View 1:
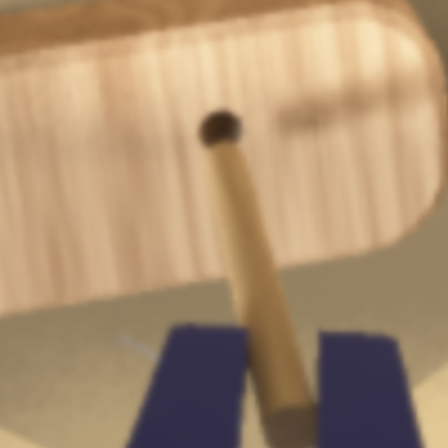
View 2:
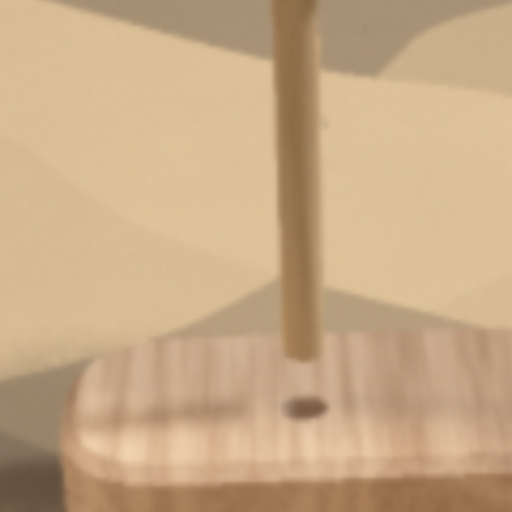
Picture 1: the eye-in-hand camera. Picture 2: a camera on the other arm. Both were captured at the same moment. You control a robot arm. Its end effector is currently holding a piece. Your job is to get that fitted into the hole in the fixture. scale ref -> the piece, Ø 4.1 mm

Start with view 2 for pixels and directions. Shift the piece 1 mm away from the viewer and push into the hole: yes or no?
No. That move goes the wrong way. Tilt the piece's back end 3° away from the viewer, pivoting on its leading end. Shift the piece 1 mm toward the viewer. Then push it straight in.
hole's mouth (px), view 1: [221, 131]
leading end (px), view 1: [225, 161]
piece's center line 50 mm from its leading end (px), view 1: [289, 420]
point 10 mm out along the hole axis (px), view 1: [231, 173]
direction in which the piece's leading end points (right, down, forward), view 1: [-0.14, -0.20, 0.97]
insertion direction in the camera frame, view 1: [-0.14, -0.25, 0.96]
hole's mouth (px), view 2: [303, 407]
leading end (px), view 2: [304, 351]
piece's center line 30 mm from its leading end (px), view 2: [296, 58]
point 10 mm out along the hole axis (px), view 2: [300, 314]
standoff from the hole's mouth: 6 mm
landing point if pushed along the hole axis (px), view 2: [305, 404]
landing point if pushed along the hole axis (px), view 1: [220, 137]
